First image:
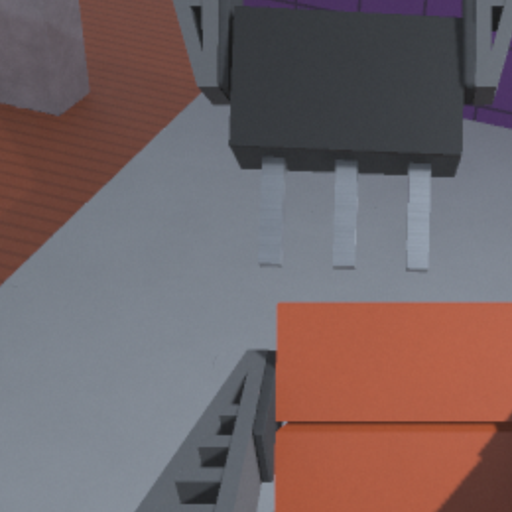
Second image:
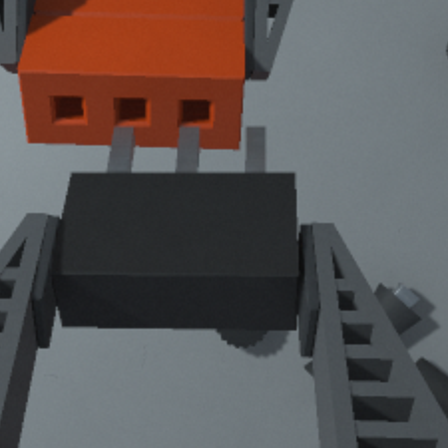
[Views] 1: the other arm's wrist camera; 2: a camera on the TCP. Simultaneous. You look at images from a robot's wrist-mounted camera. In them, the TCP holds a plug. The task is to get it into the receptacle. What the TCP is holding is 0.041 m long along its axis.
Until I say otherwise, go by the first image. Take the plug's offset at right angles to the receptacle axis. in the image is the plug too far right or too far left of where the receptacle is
too far left

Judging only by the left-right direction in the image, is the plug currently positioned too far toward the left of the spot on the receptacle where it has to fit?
Yes

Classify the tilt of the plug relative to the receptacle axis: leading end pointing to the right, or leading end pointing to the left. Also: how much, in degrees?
1° left

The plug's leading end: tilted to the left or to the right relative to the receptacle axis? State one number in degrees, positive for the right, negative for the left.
-1

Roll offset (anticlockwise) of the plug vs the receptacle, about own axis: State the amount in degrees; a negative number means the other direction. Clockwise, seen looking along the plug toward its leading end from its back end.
4

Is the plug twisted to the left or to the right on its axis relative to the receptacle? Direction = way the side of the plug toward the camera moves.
right

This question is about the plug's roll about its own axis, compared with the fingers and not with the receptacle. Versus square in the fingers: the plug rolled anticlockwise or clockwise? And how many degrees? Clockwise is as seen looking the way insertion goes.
4° anticlockwise
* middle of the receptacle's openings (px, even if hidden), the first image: [411, 308]
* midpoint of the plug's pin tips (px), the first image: [344, 267]
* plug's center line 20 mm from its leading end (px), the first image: [347, 148]
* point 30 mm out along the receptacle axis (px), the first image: [412, 130]
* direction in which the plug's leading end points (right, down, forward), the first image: [-0.02, 1.00, -0.07]
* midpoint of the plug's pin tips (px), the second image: [190, 134]
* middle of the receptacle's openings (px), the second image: [132, 112]
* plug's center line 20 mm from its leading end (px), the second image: [183, 209]
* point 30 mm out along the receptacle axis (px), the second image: [118, 224]
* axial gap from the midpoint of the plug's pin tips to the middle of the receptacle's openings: 6.7 mm
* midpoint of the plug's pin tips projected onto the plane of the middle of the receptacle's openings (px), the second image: [191, 111]
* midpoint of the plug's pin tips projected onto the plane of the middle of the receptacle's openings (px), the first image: [343, 308]

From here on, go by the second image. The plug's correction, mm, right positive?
-11.1 mm
